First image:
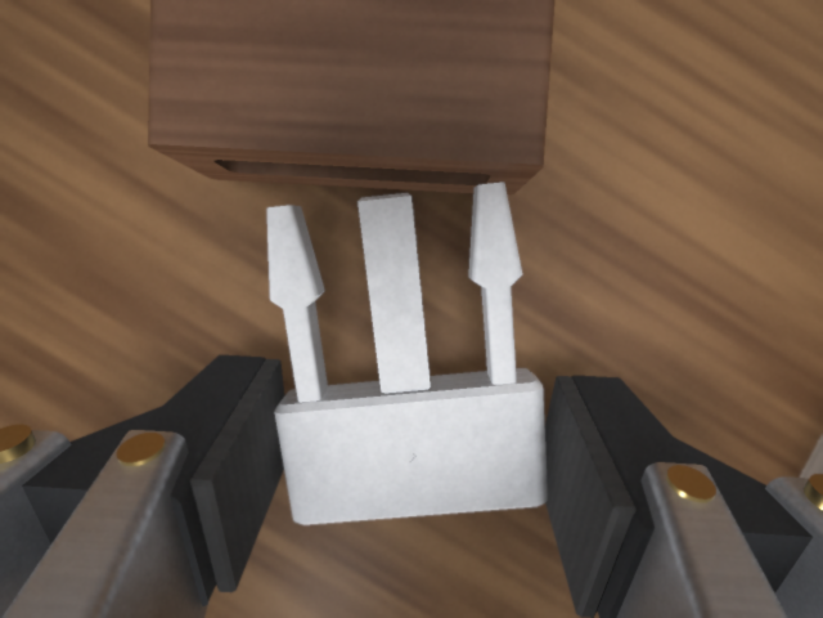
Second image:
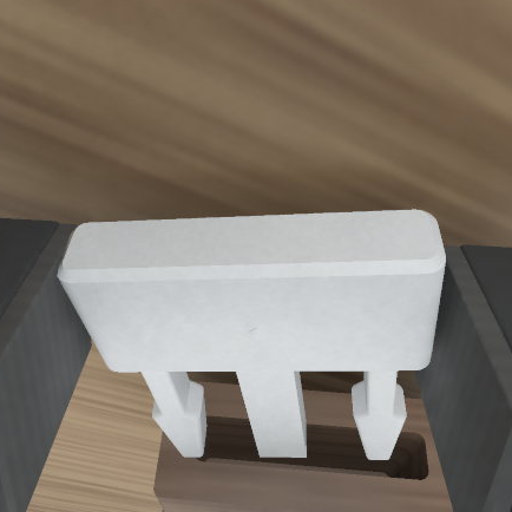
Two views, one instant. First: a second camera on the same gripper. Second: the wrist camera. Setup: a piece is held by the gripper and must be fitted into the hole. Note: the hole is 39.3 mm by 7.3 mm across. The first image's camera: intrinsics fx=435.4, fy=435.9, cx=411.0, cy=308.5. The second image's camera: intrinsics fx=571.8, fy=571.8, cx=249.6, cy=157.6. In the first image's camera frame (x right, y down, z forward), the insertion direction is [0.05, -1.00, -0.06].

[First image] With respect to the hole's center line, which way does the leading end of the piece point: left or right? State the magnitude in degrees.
Left, 10 degrees

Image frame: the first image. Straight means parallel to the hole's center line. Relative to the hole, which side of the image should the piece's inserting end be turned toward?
Right

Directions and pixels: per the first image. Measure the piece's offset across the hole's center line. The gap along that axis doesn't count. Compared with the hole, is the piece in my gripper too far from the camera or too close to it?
It's too close to the camera.

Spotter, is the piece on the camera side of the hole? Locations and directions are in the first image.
Yes

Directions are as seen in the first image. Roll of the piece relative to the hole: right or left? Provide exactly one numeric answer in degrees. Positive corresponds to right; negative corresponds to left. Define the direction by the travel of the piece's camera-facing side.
-1

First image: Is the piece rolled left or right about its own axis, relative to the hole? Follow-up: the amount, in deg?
Left, 1 degree

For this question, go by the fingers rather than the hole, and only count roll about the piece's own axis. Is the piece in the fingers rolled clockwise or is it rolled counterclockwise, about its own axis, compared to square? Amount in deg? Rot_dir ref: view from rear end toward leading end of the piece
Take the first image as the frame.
Clockwise, 1 degree

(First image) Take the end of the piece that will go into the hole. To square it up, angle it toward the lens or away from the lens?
Away from the lens
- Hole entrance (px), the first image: (354, 173)
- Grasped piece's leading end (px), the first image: (385, 196)
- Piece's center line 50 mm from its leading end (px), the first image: (419, 500)
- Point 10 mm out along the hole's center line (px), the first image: (351, 241)
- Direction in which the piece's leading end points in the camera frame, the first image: [-0.10, -0.98, -0.19]
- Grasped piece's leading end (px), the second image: (283, 439)
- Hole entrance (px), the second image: (310, 446)
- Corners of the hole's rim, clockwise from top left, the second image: (198, 414), (424, 433), (429, 480), (192, 460)
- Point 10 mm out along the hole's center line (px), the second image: (316, 429)
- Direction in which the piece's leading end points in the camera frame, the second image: [0.13, 0.75, 0.65]
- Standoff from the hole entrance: 3 mm
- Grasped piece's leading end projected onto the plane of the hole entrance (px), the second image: (282, 444)
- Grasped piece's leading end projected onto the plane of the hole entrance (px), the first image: (386, 174)

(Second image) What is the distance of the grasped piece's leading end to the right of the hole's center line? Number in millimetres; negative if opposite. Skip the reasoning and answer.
-5

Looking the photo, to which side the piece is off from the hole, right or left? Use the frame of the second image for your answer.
Left
